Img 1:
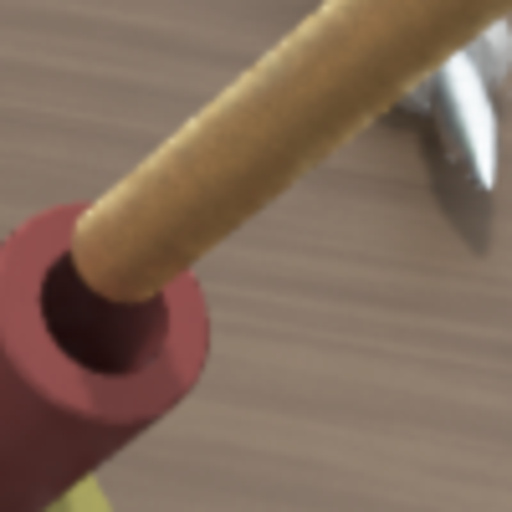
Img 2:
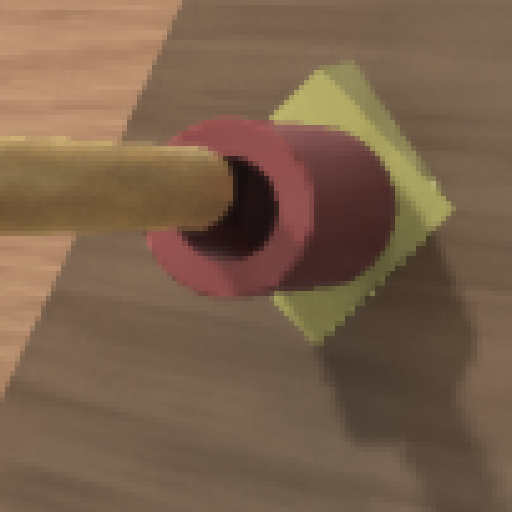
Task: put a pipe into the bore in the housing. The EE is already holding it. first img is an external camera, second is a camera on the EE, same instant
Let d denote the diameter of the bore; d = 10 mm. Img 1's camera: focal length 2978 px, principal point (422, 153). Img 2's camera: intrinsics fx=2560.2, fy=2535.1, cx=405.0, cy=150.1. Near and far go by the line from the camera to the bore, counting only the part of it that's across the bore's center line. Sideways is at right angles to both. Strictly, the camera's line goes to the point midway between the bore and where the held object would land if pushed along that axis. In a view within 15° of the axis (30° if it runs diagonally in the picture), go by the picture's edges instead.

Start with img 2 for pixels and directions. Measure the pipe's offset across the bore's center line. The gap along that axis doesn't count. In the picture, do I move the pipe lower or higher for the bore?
Move it lower in the picture.
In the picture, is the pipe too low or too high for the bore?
It's too high in the picture.
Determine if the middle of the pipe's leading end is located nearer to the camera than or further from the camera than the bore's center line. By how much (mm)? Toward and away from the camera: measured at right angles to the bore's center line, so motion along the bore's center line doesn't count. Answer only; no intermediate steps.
further, 1.4 mm
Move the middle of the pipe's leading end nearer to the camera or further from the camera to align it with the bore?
nearer
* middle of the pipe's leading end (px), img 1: (120, 253)
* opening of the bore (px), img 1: (105, 310)
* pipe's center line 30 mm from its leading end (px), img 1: (338, 72)
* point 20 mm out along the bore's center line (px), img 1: (232, 196)
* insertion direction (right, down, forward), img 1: [-0.50, 0.41, 0.76]
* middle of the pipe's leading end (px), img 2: (194, 187)
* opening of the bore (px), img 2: (226, 208)
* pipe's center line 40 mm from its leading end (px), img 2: (31, 186)
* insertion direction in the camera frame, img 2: [0.25, 0.02, 0.97]
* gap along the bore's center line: 4.7 mm
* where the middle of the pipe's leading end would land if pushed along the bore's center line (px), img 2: (211, 187)
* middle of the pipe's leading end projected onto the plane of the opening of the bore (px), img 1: (92, 279)
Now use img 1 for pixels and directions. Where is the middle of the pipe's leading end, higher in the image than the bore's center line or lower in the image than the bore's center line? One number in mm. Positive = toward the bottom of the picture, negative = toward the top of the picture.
-2.2
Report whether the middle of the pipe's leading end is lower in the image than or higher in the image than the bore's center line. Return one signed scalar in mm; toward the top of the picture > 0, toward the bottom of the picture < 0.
2.2
